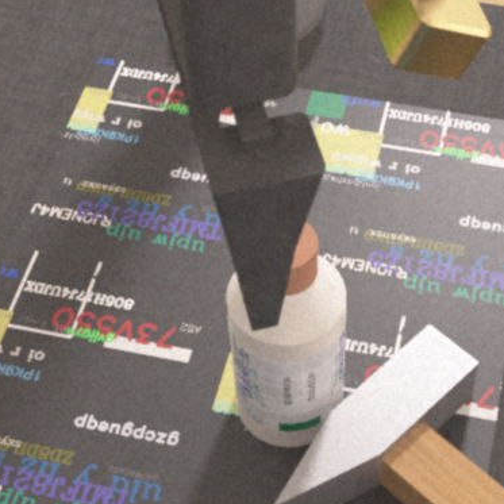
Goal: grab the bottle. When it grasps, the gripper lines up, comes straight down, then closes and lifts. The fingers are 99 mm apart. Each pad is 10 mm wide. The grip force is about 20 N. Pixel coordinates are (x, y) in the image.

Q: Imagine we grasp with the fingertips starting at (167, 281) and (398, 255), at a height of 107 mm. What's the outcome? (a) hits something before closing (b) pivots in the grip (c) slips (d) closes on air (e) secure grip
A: e
